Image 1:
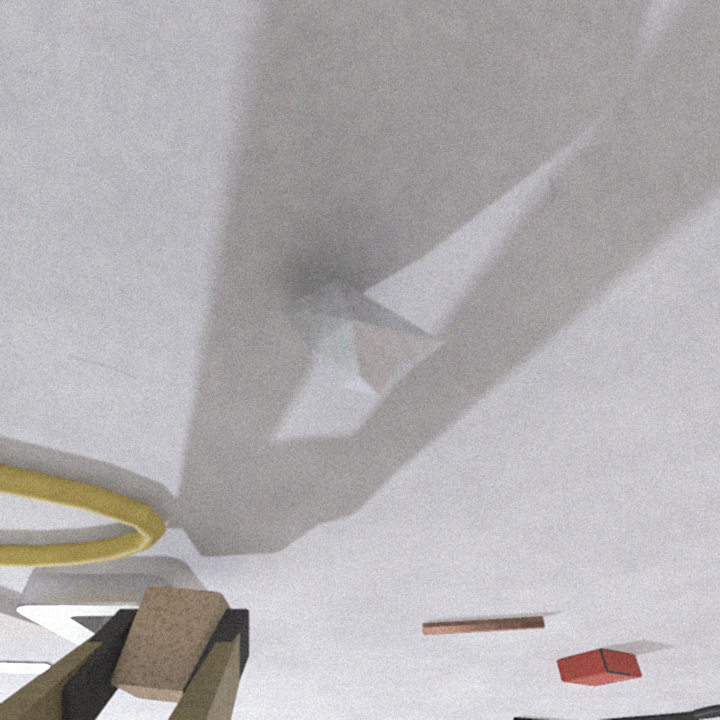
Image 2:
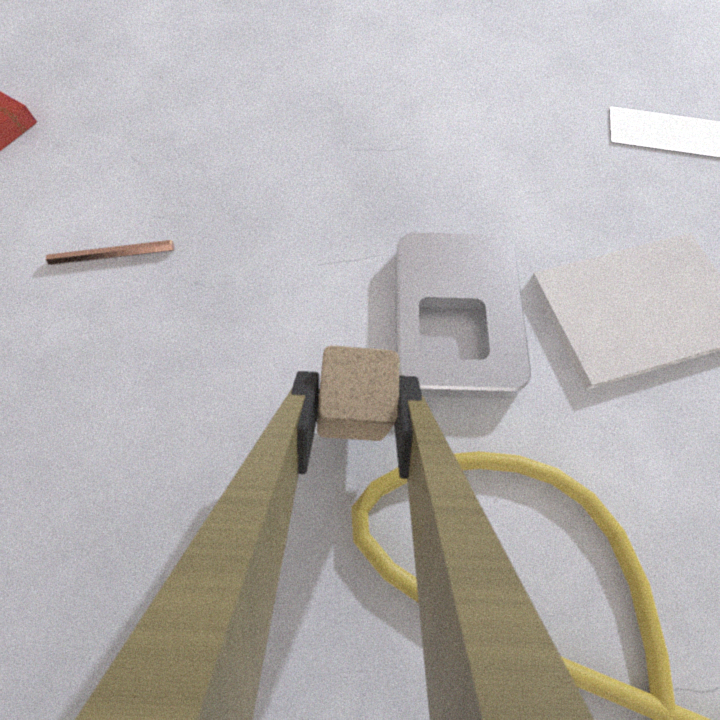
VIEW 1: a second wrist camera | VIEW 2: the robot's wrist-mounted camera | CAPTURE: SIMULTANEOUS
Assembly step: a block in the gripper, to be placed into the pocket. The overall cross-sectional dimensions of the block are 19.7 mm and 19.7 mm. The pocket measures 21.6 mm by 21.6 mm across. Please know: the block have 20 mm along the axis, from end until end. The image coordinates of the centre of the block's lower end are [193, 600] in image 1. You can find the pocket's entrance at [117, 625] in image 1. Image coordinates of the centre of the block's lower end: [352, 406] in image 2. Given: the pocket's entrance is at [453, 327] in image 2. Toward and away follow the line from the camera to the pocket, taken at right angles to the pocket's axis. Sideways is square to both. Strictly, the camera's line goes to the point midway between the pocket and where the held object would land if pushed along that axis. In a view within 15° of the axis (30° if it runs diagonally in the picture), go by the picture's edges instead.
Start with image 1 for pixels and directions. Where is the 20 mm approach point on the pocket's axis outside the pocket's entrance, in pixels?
[91, 707]
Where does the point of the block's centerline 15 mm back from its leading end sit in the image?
[172, 668]
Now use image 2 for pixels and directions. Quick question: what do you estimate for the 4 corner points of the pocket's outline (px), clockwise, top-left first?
[418, 296], [485, 298], [490, 360], [420, 358]
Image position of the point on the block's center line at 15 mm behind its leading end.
[358, 389]
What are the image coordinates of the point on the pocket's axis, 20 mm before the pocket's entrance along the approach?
[468, 294]
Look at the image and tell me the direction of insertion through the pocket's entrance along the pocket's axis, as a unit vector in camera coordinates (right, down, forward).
[-0.02, 0.39, 0.92]
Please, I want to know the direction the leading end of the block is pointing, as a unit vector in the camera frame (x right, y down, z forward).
[-0.11, 0.37, 0.92]
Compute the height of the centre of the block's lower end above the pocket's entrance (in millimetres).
1.1
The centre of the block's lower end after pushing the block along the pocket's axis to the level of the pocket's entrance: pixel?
[352, 407]
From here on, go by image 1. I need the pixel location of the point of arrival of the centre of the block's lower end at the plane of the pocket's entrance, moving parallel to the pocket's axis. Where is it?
[194, 596]
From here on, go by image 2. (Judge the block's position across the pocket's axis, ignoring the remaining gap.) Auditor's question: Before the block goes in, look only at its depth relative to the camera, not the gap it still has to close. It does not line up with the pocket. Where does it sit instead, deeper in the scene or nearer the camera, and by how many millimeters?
Nearer the camera, 34.3 mm
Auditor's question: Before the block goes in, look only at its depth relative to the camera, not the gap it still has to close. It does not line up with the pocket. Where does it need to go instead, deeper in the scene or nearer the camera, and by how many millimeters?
Deeper in the scene, 34.3 mm
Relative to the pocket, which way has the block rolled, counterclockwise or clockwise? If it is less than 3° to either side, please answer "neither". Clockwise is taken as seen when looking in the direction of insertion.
neither
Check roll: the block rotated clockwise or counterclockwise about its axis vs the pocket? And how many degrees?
1° clockwise
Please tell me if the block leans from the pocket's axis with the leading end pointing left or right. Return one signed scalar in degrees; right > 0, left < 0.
-5
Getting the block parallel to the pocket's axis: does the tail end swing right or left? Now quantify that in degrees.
5° left
